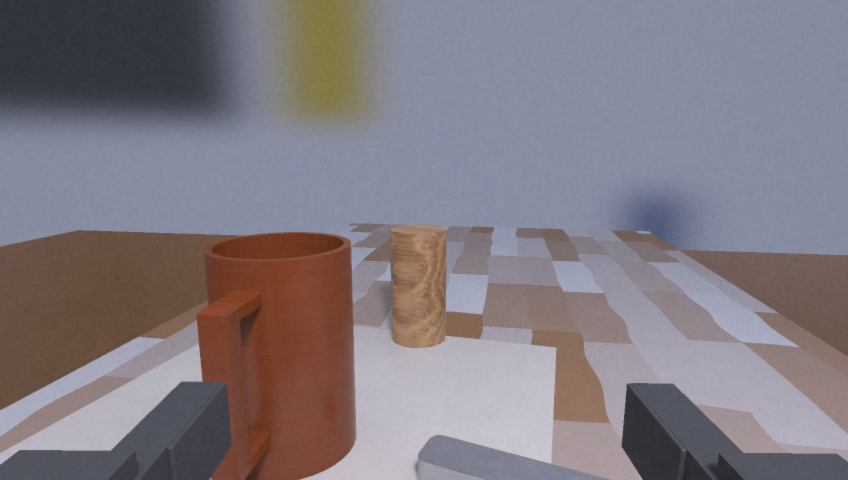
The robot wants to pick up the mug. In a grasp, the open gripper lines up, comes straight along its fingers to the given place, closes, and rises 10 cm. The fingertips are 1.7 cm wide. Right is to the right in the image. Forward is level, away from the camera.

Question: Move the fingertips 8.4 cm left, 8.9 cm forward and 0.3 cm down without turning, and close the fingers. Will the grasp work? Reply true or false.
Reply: true
